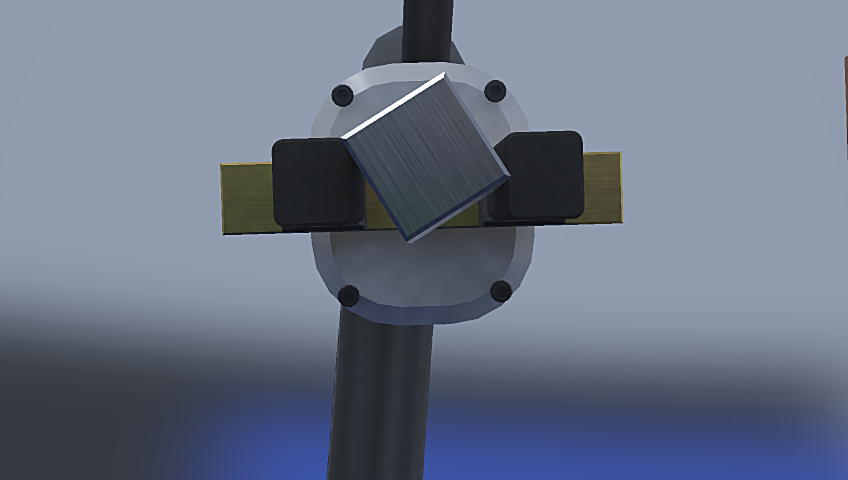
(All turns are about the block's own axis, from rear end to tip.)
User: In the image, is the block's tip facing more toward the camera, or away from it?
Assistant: Toward
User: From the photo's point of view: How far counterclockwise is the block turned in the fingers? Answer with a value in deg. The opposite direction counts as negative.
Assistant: 30.6
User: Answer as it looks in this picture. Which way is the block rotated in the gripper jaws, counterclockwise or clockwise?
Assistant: Counterclockwise
